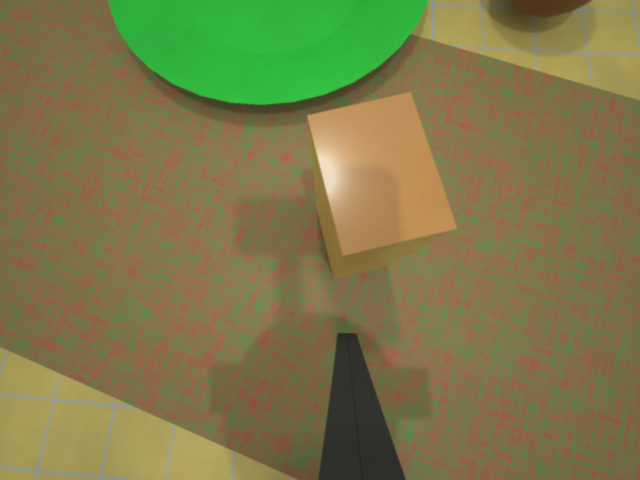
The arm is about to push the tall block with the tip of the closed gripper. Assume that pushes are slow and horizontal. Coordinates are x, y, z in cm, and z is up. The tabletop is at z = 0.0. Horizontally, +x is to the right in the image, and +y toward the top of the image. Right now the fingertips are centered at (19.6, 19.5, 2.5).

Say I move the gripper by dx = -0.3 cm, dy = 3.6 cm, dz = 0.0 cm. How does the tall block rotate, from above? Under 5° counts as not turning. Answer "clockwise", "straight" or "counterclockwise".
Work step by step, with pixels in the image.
The push goes from (346, 338) to (338, 264).
In the image, it goes mostly up.
The center of mass is at (360, 215). Projected to the push's height, it's at (355, 227).
The push's line passes left of the center of mass.
Pushing up, left of the center of mass, turns it clockwise.
Answer: clockwise

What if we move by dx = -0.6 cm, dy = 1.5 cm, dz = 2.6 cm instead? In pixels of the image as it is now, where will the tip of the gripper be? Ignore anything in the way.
(335, 307)
